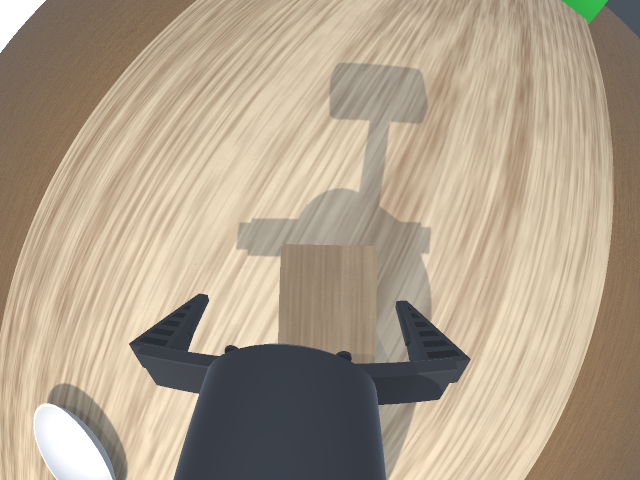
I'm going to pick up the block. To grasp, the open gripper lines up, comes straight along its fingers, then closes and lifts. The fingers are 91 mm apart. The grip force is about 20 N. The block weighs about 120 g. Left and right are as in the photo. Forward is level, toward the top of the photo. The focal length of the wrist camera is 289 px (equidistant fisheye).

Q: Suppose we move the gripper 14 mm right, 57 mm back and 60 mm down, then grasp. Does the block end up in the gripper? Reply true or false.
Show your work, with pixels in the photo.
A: Open fingertips: [261, 378] and [392, 380]
Their height above the table: 14 mm
Way in: clear.
Between the pads: nothing. They close 25 mm to the side of it.
Answer: false

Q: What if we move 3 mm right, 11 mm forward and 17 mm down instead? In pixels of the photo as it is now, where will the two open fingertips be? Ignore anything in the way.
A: [225, 278] and [392, 282]

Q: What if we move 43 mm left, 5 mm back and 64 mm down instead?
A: [187, 301] and [309, 309]
